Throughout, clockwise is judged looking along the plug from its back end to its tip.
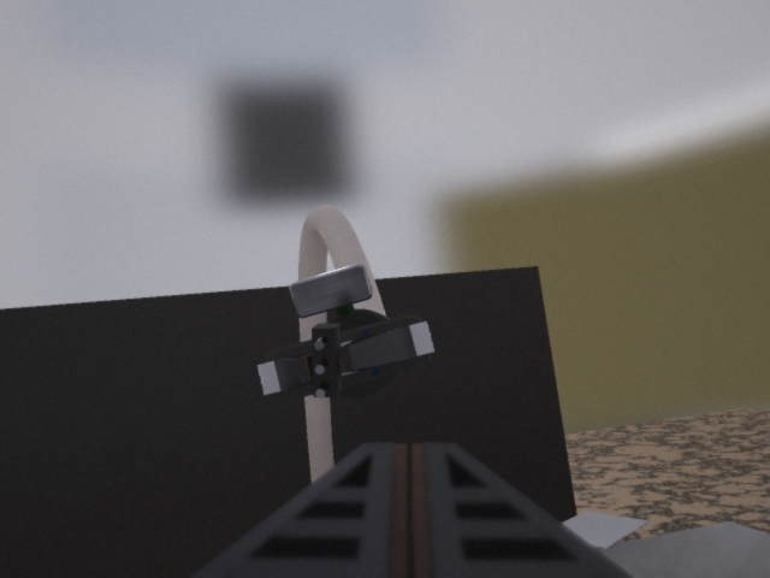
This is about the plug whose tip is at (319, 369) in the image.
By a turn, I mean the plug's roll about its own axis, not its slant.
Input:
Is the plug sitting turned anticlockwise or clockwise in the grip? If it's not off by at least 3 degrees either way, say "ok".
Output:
anticlockwise

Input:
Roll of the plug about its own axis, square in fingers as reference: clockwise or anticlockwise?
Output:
anticlockwise
